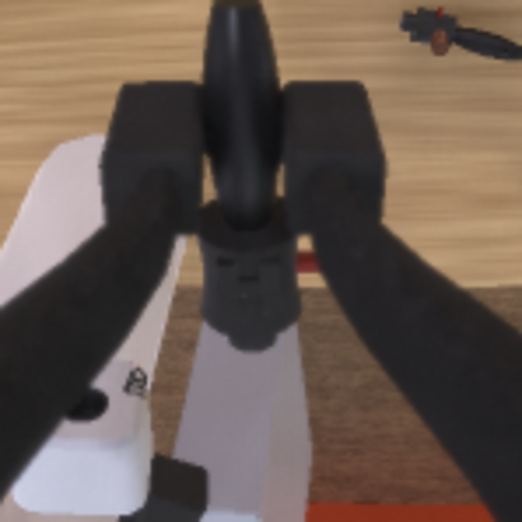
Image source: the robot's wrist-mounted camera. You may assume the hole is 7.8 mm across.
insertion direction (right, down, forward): [0.02, 0.87, 0.50]
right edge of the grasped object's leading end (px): (278,333)
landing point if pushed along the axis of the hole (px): (251,421)
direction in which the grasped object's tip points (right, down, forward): [0.06, 0.86, 0.50]
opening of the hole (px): (83,404)
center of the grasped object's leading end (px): (252,336)
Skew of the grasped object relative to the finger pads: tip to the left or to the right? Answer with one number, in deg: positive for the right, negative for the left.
+2
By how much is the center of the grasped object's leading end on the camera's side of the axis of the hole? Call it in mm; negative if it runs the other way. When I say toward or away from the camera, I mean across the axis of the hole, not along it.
+6.0
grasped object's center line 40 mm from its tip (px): (239,53)
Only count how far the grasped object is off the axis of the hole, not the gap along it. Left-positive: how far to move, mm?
24.2 mm
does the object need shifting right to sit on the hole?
no
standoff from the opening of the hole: 16.2 mm
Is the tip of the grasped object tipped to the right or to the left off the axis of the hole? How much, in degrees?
right, 2°
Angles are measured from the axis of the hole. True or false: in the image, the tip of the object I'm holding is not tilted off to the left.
True
